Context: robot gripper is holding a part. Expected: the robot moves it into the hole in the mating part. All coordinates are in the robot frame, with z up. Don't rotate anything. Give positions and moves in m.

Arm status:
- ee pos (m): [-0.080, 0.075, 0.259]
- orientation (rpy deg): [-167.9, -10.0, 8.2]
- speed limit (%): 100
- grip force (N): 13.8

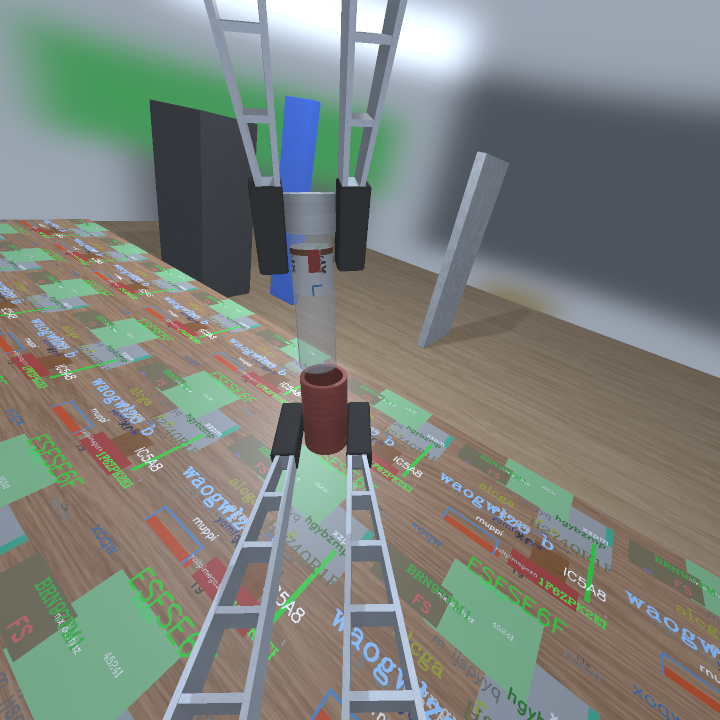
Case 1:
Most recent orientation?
[-167.9, -10.0, 8.2]

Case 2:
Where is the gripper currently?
[-0.080, 0.075, 0.259]
